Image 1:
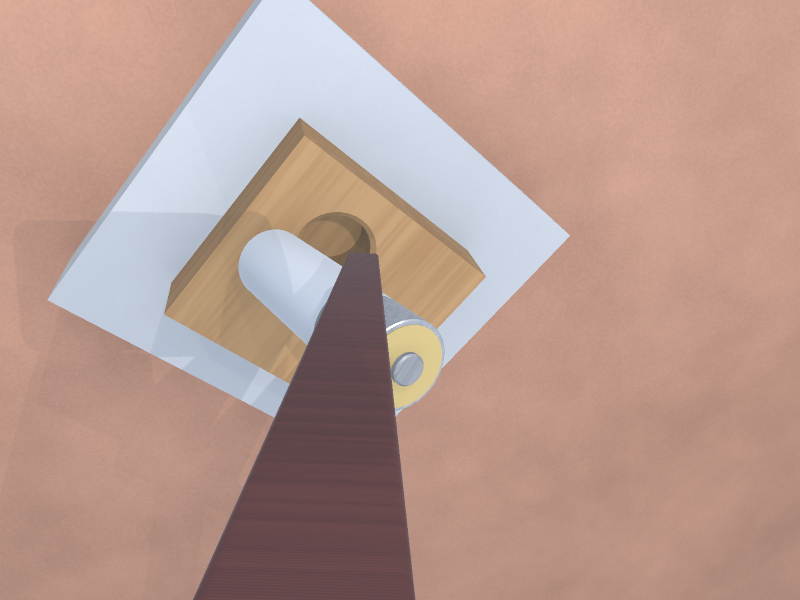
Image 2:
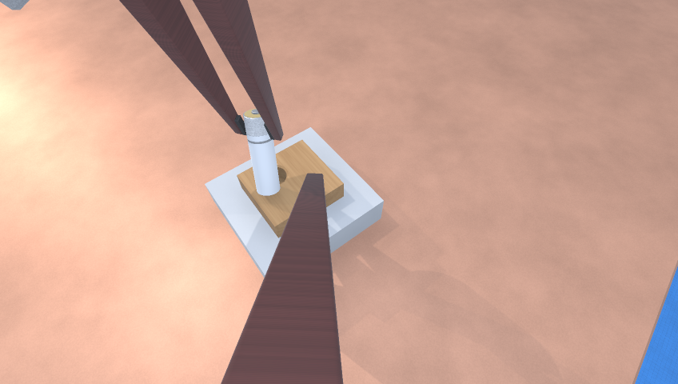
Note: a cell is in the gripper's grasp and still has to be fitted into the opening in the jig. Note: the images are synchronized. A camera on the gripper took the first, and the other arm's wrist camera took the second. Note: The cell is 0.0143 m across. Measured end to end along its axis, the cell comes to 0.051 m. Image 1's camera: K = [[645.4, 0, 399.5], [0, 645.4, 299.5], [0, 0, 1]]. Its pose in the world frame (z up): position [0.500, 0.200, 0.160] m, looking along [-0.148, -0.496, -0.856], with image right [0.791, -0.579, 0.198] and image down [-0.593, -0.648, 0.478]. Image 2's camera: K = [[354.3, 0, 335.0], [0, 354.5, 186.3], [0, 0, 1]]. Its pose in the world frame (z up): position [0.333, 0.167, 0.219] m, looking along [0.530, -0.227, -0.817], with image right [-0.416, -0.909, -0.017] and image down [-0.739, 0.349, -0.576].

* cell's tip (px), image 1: [272, 263]
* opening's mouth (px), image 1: [335, 250]
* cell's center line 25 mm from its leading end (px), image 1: [326, 306]
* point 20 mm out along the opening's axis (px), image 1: [348, 296]
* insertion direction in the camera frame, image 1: [-0.20, -0.48, 0.86]
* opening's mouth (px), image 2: [274, 175]
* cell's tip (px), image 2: [268, 189]
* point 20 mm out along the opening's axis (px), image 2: [269, 155]
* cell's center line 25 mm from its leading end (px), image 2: [262, 153]
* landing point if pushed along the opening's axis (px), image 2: [269, 191]
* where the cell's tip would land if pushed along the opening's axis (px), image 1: [271, 258]
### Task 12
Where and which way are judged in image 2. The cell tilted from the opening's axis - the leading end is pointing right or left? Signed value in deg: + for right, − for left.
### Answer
-6
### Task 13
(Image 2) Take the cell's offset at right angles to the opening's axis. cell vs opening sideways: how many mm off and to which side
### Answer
6.2 mm, left
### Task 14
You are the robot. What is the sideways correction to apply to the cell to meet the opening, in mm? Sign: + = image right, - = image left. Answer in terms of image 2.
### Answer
+6.2 mm
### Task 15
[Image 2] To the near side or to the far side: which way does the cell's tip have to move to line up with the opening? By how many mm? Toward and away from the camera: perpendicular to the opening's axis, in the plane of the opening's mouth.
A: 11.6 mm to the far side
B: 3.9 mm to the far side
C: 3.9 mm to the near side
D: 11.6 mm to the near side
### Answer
A
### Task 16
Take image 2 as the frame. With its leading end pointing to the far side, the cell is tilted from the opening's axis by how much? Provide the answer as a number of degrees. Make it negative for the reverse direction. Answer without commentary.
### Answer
-20
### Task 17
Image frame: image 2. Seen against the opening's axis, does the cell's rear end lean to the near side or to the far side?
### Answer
far side
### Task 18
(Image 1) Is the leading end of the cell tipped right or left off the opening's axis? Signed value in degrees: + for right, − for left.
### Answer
-21
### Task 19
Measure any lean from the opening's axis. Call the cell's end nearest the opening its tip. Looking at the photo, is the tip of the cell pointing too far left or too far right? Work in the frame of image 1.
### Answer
It's pointing too far left.
